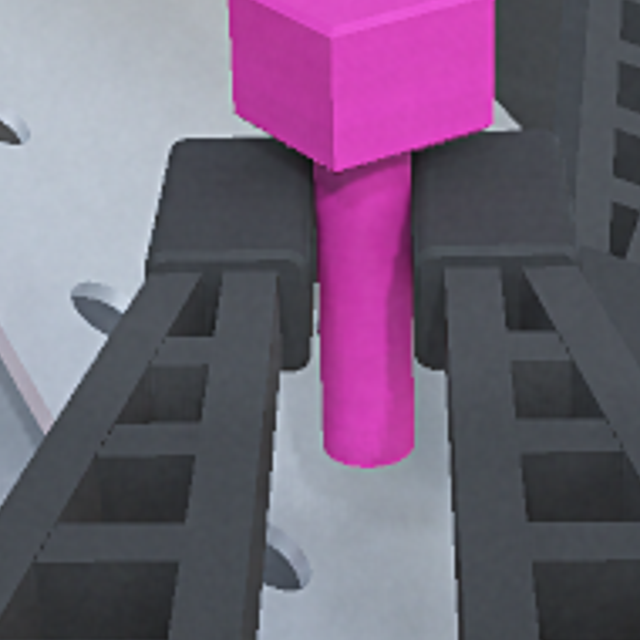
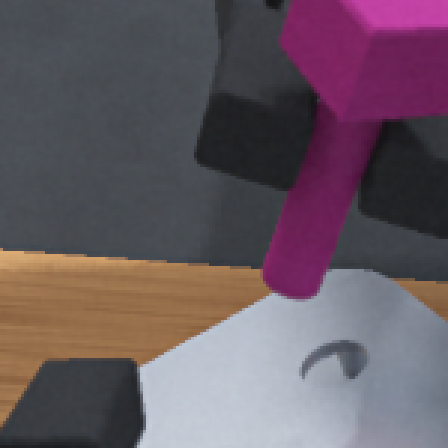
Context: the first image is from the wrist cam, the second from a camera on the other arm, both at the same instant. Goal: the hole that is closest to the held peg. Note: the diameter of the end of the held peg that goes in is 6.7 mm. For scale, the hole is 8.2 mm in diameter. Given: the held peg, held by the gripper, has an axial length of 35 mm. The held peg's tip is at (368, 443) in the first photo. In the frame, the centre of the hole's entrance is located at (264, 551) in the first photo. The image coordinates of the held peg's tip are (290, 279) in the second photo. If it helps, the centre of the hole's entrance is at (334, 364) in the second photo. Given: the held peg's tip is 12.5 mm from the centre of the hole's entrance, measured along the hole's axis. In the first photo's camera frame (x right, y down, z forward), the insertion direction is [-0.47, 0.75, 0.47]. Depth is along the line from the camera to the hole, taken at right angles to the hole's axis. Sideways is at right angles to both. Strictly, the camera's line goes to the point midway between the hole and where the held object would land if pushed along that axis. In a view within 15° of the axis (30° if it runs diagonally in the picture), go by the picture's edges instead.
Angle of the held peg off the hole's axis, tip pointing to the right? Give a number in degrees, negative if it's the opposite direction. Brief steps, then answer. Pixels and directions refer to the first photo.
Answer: Tip at (368, 443)
30 mm back along its center line: (360, 59)
If it were straight, that would be at (599, 118)
The difference has a component of 228.0 px to the left
At about 14.95 px/mm, that's 228.0 / 14.95 = 15.3 mm
Its tail end leans asin(15.3 / 30) = 31° that way, so its tip points to the right
Answer: 31
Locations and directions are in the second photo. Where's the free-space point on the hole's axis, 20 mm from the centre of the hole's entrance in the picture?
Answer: (286, 220)
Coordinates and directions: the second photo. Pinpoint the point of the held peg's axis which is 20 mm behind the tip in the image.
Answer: (345, 127)
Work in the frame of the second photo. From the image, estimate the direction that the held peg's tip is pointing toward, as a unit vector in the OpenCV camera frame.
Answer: [-0.30, 0.65, 0.70]
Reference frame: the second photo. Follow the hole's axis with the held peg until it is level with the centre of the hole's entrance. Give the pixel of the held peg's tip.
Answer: (320, 365)
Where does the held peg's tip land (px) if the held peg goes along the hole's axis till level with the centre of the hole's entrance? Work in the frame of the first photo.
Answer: (284, 562)
